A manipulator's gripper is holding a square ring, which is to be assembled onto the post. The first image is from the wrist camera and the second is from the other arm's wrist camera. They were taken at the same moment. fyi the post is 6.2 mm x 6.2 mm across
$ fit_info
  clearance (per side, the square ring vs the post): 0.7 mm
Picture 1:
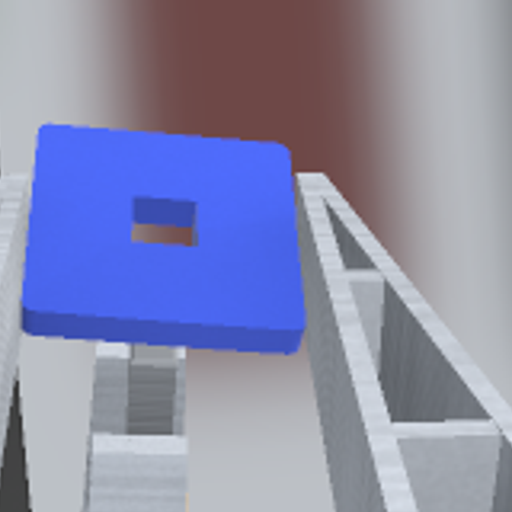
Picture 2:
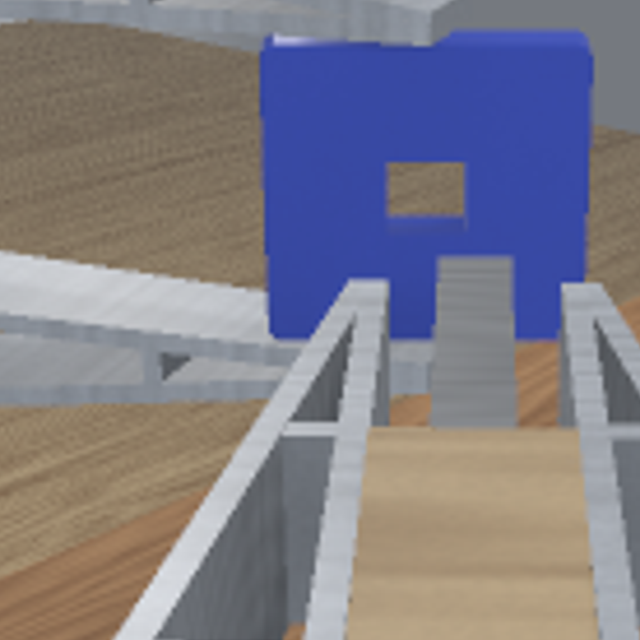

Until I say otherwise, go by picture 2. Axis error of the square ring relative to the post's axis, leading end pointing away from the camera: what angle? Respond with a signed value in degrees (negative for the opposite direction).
4.2
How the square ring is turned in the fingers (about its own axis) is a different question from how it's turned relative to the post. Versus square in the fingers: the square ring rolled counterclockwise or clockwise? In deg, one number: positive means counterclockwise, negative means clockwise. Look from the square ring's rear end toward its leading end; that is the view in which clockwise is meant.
-0.2
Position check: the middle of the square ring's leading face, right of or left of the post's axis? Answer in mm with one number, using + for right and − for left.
-4.7
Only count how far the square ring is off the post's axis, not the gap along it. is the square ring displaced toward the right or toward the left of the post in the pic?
toward the left
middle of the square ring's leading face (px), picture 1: (160, 247)
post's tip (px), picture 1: (153, 344)
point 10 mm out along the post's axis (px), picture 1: (156, 290)
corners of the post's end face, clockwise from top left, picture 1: (135, 330), (171, 331), (172, 358), (134, 357)
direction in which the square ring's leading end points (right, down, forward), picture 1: [-0.11, 0.76, 0.64]
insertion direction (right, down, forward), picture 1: [-0.04, 0.78, 0.62]
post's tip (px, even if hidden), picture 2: (474, 287)
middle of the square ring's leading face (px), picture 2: (425, 199)
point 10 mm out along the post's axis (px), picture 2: (475, 245)
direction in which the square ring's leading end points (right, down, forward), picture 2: [0.06, 0.42, -0.90]
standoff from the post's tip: 21.8 mm
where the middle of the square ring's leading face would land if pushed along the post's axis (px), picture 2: (419, 286)
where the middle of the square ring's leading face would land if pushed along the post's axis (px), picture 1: (153, 371)
